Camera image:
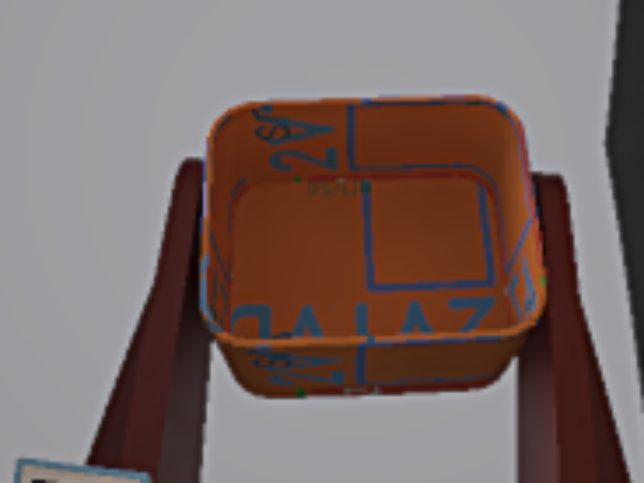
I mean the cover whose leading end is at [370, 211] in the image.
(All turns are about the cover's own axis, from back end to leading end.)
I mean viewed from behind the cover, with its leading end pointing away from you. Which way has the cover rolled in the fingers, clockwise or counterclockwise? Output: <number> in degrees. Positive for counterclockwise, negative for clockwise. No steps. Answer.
-5
